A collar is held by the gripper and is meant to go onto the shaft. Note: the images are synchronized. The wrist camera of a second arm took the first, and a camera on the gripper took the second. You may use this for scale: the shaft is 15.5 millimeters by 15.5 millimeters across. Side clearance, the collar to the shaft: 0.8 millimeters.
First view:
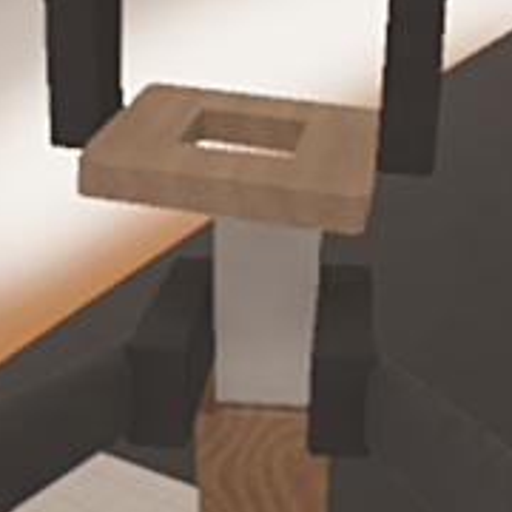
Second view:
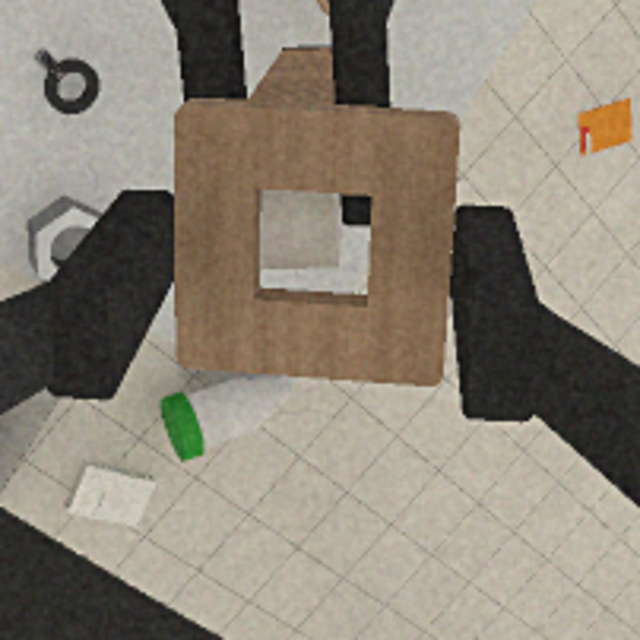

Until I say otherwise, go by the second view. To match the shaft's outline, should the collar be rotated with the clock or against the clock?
against
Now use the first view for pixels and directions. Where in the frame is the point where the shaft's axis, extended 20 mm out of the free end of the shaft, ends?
[275, 58]
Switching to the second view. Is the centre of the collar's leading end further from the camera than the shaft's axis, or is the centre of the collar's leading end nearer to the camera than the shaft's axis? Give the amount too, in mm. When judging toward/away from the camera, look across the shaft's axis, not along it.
Further, 1 mm
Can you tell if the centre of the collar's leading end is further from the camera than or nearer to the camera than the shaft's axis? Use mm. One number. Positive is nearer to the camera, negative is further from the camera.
-1
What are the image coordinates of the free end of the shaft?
[284, 220]
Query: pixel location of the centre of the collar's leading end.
[316, 237]
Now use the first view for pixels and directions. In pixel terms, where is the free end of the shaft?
[271, 185]
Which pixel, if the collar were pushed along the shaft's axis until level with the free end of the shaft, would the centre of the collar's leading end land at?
[241, 179]
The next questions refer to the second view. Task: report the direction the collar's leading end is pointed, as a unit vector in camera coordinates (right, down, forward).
[0.08, -0.36, 0.93]
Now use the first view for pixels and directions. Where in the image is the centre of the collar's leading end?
[241, 165]
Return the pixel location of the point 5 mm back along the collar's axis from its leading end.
[244, 135]
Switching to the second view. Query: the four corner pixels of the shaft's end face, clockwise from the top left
[230, 173], [332, 169], [337, 267], [238, 270]
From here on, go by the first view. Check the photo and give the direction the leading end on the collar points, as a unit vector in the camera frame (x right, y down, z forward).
[-0.11, 0.86, 0.50]
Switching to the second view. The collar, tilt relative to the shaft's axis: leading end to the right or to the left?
Right
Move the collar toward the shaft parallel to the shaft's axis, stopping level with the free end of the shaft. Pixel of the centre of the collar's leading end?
[317, 233]
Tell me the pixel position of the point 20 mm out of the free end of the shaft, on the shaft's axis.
[271, 260]
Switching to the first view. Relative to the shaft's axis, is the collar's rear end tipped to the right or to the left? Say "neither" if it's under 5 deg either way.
neither
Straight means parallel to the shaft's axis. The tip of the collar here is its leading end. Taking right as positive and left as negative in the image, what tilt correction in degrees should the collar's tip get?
3°
